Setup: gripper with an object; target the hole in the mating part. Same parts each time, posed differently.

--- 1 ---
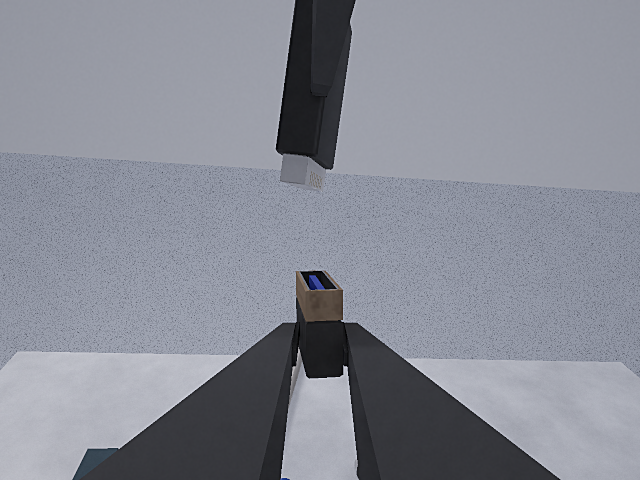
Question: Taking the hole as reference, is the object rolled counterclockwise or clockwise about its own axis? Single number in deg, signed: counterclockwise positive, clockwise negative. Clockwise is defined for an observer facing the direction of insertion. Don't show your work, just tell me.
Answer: -16
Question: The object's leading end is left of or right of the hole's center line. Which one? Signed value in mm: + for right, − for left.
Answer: -3.4
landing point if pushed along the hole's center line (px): (304, 283)
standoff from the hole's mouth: 27.4 mm

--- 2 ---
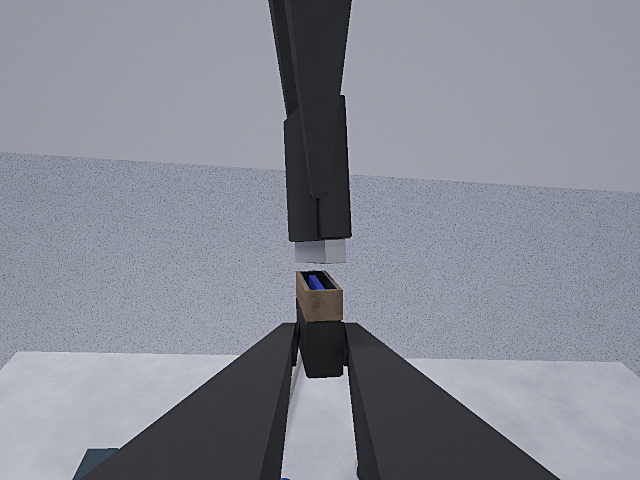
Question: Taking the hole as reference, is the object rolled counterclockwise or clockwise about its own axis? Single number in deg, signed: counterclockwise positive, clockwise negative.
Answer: 13
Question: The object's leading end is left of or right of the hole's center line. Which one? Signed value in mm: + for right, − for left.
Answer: 0.7
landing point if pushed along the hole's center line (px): (318, 273)
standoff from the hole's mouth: 3.7 mm

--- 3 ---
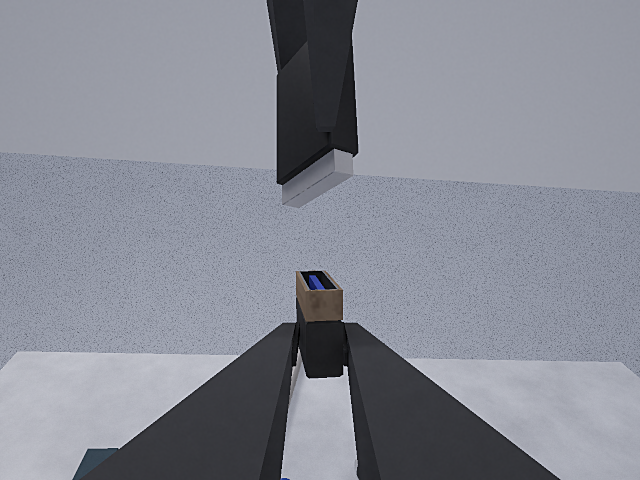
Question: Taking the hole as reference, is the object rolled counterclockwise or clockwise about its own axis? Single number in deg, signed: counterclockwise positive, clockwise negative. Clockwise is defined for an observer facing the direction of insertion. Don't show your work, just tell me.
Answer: 26
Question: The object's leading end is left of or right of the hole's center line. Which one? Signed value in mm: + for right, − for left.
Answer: -0.2
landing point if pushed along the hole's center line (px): (316, 276)
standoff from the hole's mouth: 26.3 mm

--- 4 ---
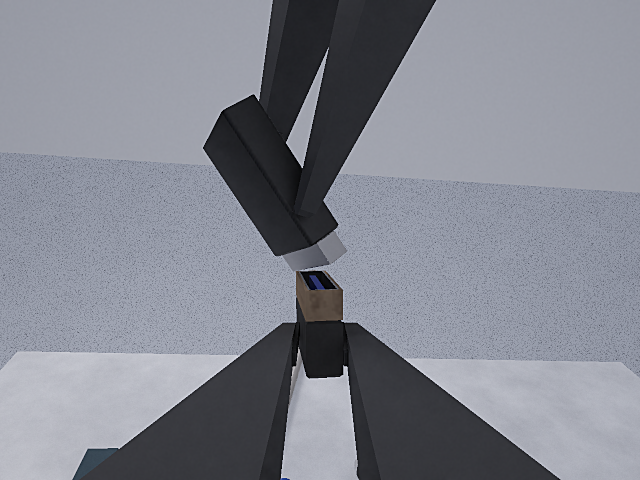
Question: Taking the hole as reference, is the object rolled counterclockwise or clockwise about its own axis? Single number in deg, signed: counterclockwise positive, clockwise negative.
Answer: 20
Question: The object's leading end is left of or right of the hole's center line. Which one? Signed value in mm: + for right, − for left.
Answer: 0.4
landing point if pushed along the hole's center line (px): (318, 278)
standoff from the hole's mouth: 4.8 mm

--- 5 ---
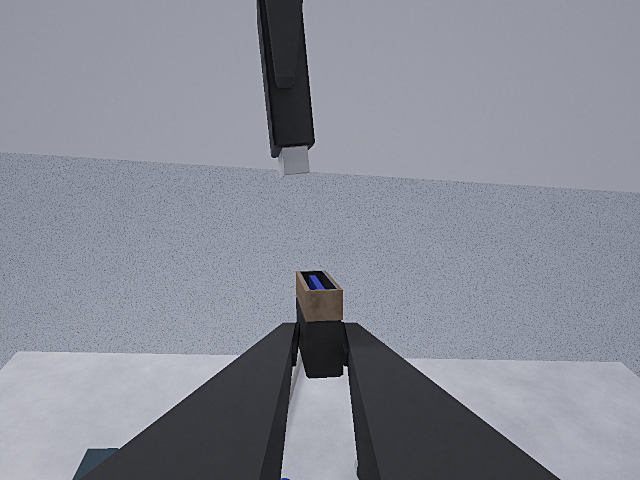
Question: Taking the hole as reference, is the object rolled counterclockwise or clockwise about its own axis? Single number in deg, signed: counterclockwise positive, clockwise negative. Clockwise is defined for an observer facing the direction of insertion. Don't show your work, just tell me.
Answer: 0
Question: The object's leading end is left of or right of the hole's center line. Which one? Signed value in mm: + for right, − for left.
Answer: -6.5
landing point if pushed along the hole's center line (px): (294, 280)
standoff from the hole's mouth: 30.6 mm

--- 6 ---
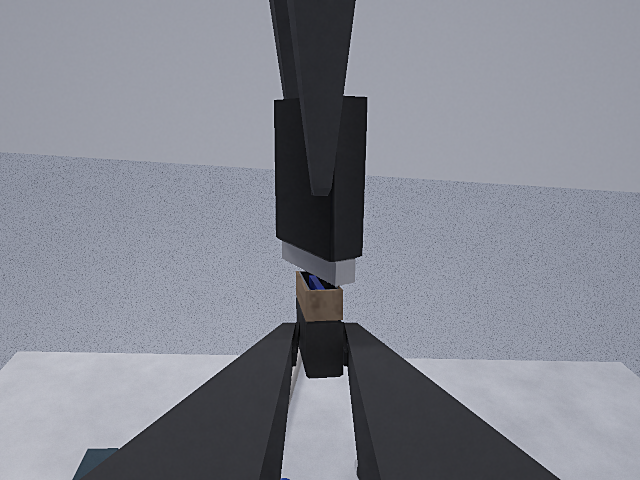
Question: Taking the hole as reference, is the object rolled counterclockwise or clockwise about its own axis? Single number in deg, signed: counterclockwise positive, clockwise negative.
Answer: 26
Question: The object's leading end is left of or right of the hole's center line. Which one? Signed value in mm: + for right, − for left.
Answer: -0.2
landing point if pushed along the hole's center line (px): (315, 279)
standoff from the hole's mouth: 2.8 mm

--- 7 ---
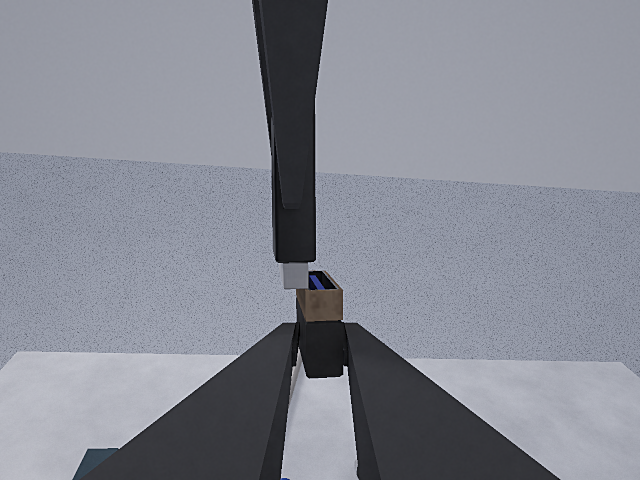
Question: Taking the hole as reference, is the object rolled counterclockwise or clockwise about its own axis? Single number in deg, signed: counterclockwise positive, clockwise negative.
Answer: 0
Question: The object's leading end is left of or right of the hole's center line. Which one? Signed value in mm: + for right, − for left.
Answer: -7.3
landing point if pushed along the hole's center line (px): (292, 280)
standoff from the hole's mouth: 0.2 mm
